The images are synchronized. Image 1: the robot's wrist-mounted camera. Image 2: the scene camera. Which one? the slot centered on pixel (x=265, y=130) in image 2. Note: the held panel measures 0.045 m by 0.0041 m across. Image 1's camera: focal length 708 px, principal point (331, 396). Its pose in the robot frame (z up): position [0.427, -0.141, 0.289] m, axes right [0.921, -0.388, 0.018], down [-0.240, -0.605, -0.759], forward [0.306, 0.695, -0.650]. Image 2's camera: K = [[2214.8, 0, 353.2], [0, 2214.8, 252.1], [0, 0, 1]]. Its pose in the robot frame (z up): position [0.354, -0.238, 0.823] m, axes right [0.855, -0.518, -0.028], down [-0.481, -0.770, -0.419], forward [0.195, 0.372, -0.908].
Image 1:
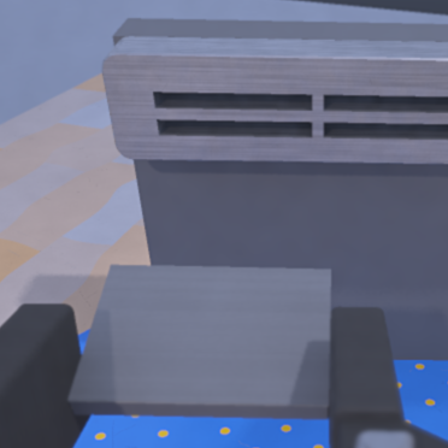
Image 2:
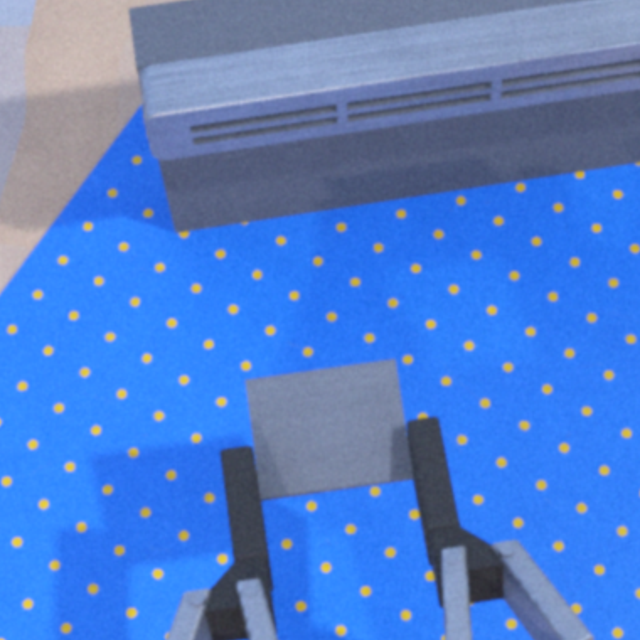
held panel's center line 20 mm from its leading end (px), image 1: (210, 344)
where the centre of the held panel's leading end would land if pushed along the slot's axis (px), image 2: (281, 128)
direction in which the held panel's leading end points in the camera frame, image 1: [0.01, -0.77, 0.63]
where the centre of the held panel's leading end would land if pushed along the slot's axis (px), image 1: (252, 129)
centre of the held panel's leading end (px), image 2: (320, 370)
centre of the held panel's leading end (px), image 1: (222, 273)
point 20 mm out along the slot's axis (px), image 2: (274, 187)
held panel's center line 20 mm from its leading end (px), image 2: (329, 436)
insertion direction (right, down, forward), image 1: [-0.01, -0.65, 0.76]
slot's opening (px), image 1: (235, 128)
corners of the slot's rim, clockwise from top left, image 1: (156, 119), (312, 121), (312, 137), (158, 135)

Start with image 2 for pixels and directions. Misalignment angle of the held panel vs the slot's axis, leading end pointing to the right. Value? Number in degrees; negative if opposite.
1

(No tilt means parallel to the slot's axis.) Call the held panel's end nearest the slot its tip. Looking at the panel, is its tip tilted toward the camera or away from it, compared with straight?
toward

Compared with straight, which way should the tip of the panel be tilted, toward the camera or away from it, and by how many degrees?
Away from the camera, 10°

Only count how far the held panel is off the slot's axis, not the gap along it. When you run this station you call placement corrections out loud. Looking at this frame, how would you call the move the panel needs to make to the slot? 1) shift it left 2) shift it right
1

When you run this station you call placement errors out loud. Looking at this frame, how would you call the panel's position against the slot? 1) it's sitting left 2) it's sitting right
2
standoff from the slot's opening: 82.2 mm
